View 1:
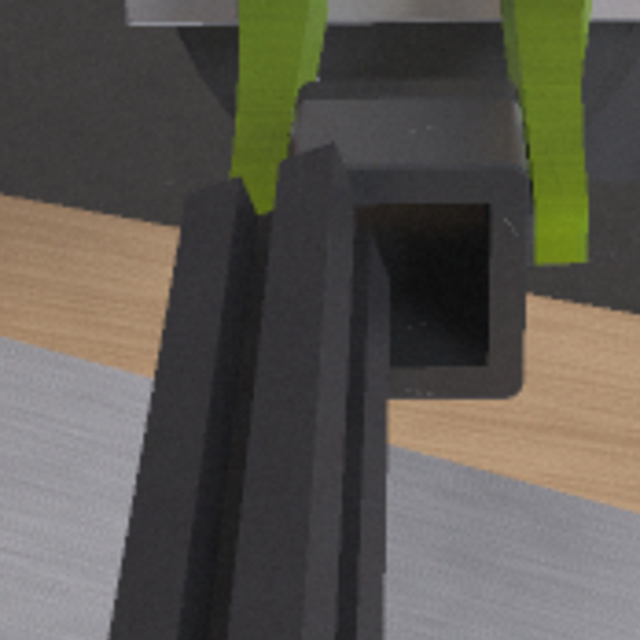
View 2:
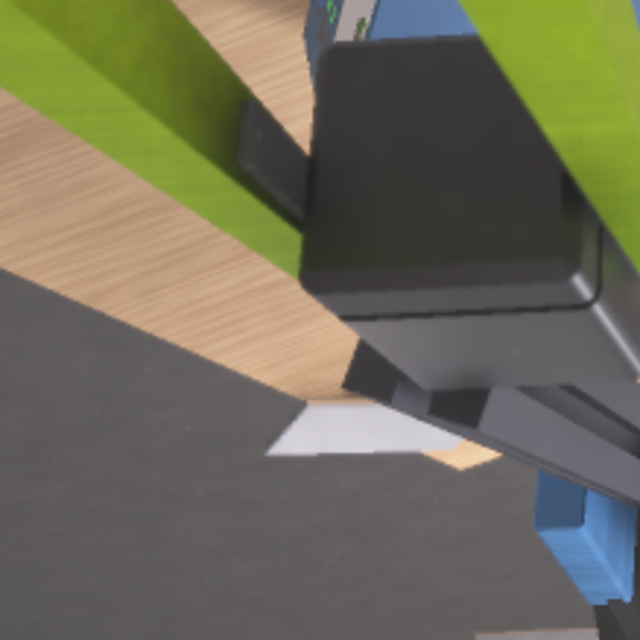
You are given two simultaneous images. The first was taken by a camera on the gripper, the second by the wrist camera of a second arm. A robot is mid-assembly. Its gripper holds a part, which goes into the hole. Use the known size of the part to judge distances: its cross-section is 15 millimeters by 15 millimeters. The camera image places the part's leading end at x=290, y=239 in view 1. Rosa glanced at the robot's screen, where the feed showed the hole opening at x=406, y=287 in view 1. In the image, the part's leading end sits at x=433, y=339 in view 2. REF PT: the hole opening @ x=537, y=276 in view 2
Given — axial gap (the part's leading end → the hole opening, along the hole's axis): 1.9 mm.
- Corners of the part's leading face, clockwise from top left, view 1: x=186, y=194, x=334, y=141, x=390, y=282, x=248, y=330
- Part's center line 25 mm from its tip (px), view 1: x=277, y=375
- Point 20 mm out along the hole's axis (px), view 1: x=404, y=371
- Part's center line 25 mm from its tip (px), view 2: x=508, y=382
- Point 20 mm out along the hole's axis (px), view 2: x=586, y=339
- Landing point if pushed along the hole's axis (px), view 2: x=427, y=333
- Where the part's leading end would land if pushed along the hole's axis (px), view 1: x=291, y=232
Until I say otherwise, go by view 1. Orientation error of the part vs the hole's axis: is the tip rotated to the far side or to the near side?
Near side
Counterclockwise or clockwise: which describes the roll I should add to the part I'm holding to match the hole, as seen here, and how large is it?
Clockwise, 20°.
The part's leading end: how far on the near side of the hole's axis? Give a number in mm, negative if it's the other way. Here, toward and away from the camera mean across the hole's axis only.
4.3
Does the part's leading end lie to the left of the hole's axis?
Yes
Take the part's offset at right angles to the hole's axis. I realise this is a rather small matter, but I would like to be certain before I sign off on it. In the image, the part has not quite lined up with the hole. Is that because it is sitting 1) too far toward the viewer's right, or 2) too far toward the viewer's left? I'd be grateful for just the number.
2
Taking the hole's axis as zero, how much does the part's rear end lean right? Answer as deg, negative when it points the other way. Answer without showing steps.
1
